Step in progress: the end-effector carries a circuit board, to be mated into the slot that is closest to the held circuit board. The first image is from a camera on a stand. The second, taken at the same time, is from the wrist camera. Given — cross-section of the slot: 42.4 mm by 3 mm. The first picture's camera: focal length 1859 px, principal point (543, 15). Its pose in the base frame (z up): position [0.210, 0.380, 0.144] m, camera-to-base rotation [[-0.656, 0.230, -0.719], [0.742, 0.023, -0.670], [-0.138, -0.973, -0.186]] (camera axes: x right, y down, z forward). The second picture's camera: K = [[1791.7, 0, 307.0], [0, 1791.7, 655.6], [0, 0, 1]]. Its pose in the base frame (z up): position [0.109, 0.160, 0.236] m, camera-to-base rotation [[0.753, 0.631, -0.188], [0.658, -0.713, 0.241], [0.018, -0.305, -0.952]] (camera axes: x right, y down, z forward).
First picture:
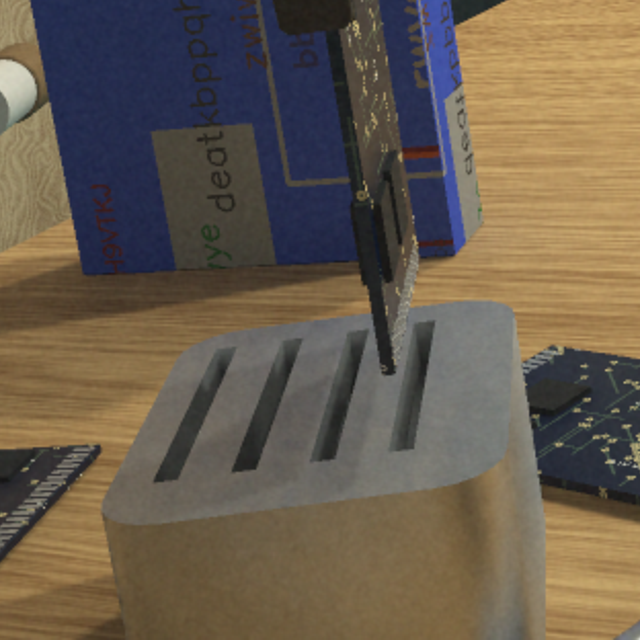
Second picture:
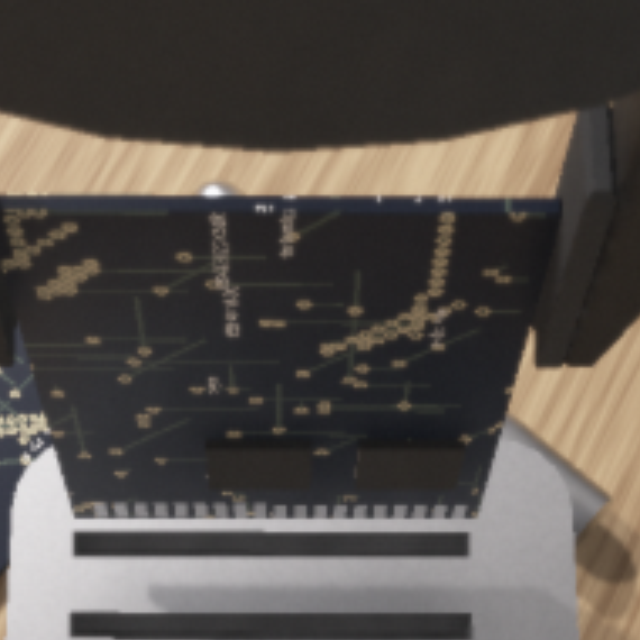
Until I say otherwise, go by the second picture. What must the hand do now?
It's lined up and straight, so slide it straight in.
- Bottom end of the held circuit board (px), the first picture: (402, 314)
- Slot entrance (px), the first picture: (413, 380)
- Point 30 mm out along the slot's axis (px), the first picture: (377, 152)
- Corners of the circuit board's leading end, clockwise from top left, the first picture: (408, 263), (420, 261), (396, 374), (382, 376)
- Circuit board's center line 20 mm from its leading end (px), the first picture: (377, 160)
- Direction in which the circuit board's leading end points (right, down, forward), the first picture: [0.14, 0.97, 0.18]
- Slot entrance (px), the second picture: (271, 544)
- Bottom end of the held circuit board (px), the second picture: (275, 512)
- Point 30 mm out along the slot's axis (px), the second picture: (271, 423)
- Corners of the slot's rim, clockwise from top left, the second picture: (73, 530), (469, 532), (470, 558), (72, 556)
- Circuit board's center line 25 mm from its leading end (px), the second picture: (275, 404)
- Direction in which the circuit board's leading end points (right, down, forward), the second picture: [-0.02, 0.30, 0.95]
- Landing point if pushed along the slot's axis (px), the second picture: (275, 544)
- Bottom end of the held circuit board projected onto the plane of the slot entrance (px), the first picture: (413, 381)
